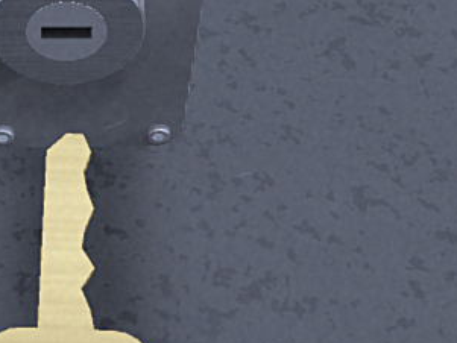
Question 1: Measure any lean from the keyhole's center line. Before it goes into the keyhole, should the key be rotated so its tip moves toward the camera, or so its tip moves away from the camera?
It should be rotated so its tip moves away from the camera.
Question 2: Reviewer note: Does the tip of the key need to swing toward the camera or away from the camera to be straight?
The tip needs to swing 17° away from the camera.
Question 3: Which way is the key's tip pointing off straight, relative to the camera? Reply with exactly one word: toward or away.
toward
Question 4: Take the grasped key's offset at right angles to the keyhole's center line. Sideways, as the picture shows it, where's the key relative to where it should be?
Too far right
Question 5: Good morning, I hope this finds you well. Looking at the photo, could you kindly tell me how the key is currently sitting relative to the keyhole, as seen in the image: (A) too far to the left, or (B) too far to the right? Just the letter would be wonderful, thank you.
B
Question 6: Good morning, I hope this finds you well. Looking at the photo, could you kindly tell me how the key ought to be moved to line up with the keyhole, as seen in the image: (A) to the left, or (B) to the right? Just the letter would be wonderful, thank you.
A
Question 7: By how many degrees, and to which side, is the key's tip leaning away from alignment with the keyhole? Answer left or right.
3 degrees, right
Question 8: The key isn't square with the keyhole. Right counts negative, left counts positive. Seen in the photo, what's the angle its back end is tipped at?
3°
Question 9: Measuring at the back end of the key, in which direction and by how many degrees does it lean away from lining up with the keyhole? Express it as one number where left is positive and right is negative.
+3°
